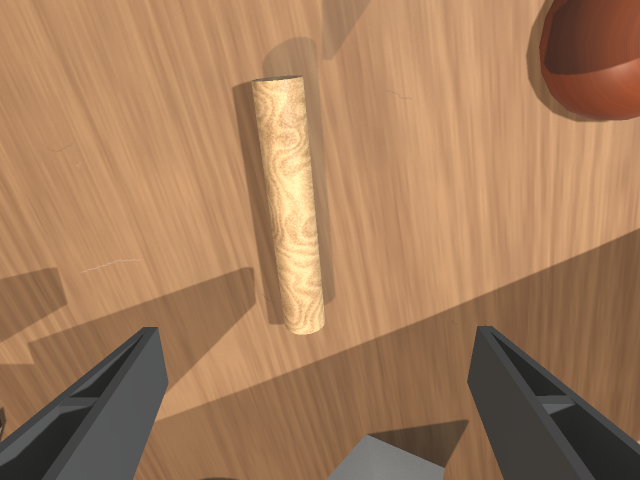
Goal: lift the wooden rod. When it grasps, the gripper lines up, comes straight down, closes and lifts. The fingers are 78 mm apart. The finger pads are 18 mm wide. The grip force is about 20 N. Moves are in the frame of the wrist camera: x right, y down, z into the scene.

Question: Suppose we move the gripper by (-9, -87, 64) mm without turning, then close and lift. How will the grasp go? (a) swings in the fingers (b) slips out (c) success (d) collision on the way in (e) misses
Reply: c

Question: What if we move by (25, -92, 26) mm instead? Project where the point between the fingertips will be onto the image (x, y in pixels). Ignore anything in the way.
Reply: (398, 39)

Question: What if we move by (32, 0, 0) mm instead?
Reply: (444, 355)

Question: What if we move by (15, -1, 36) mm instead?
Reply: (363, 323)

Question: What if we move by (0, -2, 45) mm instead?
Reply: (318, 317)
